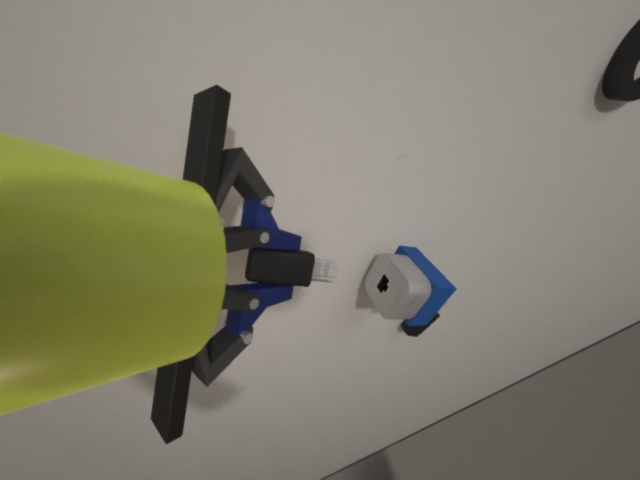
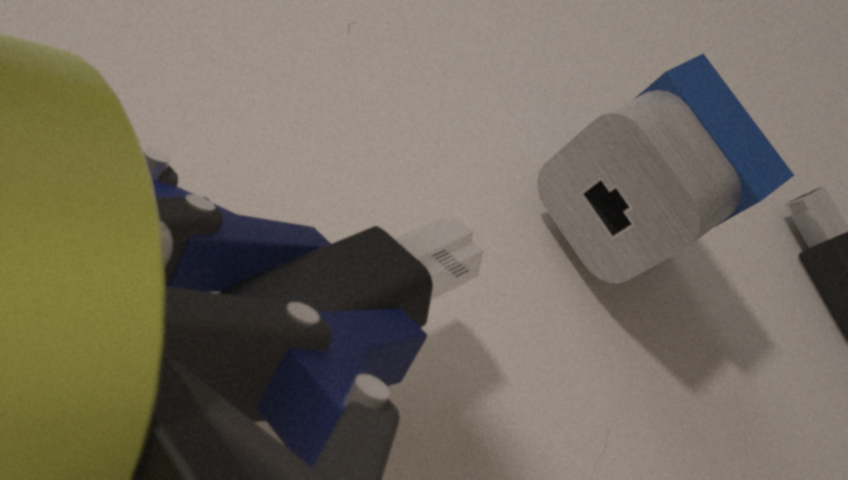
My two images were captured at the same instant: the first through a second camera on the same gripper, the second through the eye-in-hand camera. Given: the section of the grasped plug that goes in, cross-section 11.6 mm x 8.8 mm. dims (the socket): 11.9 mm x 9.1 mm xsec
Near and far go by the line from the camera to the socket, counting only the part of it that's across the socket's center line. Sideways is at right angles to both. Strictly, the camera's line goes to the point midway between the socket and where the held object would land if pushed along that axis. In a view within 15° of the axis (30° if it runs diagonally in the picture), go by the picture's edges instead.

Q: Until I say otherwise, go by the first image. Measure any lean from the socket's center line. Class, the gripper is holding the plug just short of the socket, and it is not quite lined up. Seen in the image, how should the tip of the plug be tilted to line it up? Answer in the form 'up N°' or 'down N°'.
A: up 2.7°
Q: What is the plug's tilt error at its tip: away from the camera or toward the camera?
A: The tip is off by 2.5° away from the camera.
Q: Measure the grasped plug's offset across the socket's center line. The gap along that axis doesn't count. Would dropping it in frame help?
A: Yes
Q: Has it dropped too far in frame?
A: No
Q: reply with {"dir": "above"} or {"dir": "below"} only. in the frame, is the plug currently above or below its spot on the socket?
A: {"dir": "above"}
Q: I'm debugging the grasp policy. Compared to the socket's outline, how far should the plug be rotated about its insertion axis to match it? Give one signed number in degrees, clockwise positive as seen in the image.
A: 29.6°
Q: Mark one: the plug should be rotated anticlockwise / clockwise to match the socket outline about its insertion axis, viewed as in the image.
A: clockwise
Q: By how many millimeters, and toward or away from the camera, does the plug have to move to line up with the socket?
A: 6.5 mm away from the camera.
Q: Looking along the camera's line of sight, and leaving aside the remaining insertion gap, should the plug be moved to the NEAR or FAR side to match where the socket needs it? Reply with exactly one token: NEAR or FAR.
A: FAR
